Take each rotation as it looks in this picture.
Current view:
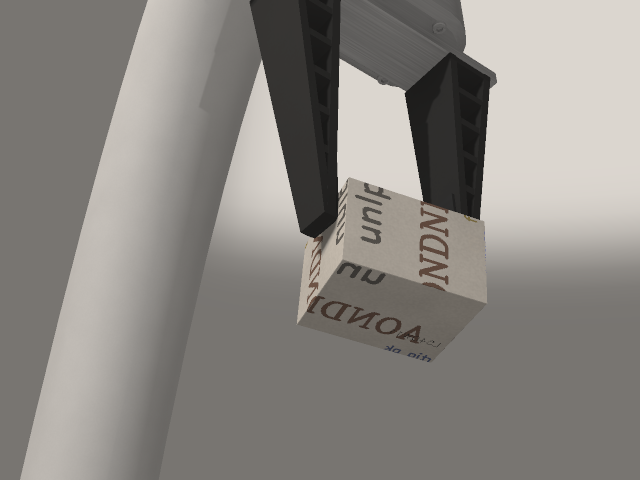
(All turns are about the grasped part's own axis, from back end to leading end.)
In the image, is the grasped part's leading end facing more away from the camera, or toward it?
toward
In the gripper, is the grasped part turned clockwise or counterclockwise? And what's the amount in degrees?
counterclockwise, 16°
